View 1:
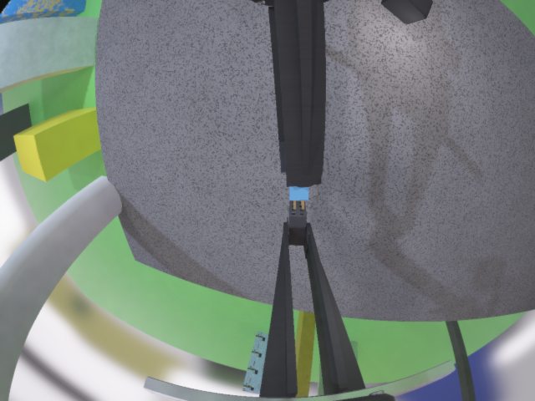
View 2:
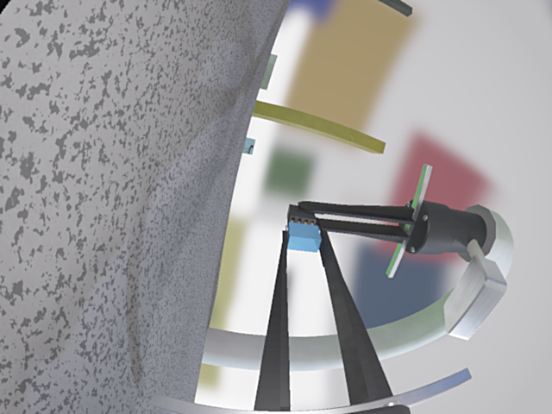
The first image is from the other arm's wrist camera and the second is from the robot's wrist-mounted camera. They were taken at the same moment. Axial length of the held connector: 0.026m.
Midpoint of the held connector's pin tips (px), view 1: (298, 202)
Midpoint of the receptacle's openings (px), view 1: (297, 207)
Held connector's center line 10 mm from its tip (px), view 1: (298, 188)
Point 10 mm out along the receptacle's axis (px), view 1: (298, 194)
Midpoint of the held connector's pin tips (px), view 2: (301, 225)
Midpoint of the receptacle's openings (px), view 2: (301, 223)
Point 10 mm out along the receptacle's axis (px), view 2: (302, 229)
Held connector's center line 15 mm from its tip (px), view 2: (302, 236)
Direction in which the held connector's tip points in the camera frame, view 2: [-0.01, -0.48, 0.88]
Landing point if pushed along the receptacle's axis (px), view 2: (300, 223)
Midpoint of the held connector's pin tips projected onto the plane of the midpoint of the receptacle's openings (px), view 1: (298, 207)

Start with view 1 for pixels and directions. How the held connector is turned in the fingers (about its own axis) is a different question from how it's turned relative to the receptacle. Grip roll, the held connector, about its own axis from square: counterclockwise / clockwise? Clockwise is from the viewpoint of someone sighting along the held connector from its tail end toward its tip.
Clockwise

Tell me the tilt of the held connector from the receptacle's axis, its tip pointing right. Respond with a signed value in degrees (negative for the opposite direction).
3

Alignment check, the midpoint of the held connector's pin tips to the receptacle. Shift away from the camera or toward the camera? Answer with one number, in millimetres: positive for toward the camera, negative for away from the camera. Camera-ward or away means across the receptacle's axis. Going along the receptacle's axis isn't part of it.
1

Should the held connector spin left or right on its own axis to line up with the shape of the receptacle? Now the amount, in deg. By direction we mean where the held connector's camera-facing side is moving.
1 degree left

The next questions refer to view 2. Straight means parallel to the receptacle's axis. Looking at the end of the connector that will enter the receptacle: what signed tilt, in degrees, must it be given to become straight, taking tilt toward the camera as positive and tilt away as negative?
-3°

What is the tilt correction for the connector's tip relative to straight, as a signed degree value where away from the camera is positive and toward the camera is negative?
+3°
